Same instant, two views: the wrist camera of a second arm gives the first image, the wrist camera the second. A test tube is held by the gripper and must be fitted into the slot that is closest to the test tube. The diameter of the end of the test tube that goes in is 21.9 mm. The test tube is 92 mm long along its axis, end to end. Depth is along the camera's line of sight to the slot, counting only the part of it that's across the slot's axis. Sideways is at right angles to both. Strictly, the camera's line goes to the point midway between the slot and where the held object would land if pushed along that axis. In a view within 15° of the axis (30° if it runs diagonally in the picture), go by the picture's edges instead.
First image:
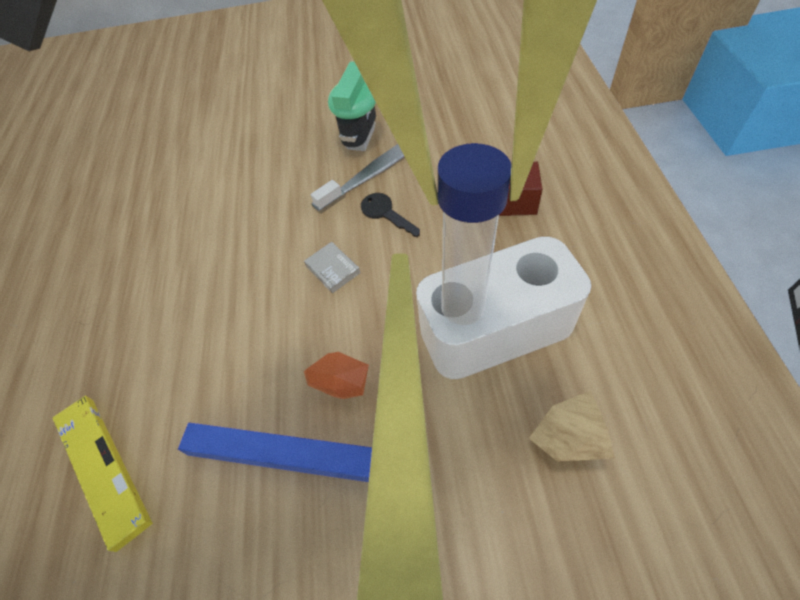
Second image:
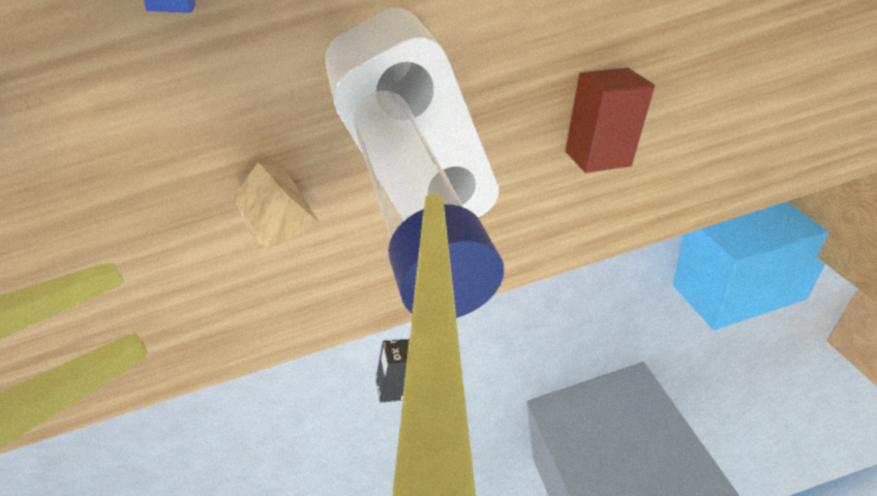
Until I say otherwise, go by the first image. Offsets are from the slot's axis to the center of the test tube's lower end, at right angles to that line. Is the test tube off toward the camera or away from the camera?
toward the camera
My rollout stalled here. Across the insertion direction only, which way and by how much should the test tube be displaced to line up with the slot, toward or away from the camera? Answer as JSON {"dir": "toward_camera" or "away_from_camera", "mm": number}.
{"dir": "away_from_camera", "mm": 11.1}
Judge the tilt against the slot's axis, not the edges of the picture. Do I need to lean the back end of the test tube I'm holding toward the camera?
Yes.
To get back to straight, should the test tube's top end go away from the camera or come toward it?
Toward
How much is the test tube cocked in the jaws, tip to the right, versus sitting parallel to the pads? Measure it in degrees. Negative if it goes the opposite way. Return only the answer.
-6
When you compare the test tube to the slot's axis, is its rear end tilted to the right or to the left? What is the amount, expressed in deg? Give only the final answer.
Right, 2°
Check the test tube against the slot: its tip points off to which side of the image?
Left
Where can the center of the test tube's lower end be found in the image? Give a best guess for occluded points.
x=462, y=307
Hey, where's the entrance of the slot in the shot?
x=452, y=299
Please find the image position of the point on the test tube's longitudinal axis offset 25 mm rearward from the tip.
x=465, y=278
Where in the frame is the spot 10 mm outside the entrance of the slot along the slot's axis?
x=452, y=289
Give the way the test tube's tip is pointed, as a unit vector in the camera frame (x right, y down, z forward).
[0.06, 0.56, 0.83]
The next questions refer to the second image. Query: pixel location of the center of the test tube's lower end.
x=381, y=118
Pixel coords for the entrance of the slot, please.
x=405, y=92
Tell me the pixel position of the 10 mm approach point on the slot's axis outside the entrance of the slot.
x=410, y=102
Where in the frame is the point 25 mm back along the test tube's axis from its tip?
x=395, y=150
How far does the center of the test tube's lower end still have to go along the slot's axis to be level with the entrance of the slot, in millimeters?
9.1 mm
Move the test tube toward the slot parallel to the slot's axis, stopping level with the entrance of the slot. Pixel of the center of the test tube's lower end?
x=377, y=108
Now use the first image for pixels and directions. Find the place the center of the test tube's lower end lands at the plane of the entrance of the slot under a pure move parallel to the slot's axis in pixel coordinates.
x=462, y=317
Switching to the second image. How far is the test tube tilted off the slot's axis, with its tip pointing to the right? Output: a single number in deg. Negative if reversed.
-1
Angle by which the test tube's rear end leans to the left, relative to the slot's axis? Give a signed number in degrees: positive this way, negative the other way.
-1
